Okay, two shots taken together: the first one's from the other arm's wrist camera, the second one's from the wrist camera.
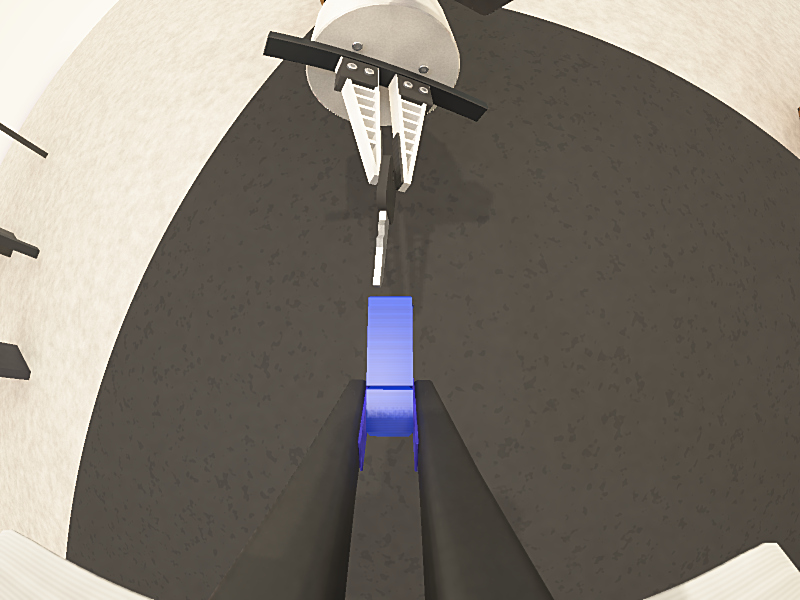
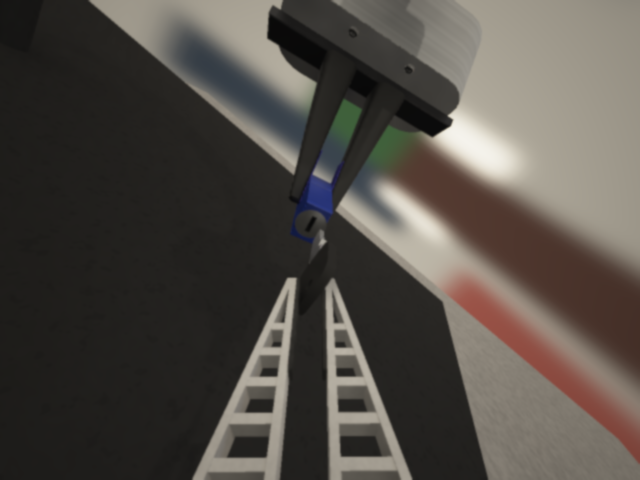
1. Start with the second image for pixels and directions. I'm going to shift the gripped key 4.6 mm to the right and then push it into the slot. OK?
No. That move goes the wrong way. Swing the gripped key's back end 2° to the right and 7° away from the viewer, pivoting on its leading end. Roll it 6° anticlockwise, as seen from its back end. Move the gripped key 4.6 mm to the left. Then slide it straight in.
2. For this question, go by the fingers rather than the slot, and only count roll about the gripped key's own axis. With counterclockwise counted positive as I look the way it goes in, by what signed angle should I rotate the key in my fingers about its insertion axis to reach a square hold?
32°
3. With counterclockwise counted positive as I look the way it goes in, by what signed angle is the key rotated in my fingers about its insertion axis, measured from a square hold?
-32°
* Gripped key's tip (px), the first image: (376, 286)
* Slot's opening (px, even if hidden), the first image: (390, 306)
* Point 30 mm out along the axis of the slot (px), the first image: (391, 223)
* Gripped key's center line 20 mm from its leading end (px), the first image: (383, 228)
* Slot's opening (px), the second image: (310, 224)
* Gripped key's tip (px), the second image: (320, 232)
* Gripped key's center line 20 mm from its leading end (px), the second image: (317, 254)
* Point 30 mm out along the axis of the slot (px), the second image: (306, 265)
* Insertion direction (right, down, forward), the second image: [0.01, -0.51, 0.86]
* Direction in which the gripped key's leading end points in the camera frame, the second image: [0.04, -0.40, 0.92]
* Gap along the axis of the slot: 6.2 mm
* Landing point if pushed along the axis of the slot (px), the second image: (320, 225)
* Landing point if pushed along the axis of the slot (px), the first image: (376, 305)
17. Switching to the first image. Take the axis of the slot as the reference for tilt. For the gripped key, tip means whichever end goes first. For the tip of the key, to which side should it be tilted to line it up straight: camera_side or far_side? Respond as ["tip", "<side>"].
["tip", "camera_side"]
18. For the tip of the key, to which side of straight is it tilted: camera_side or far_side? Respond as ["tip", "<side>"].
["tip", "far_side"]
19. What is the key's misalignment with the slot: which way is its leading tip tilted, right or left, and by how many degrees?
Left, 5 degrees
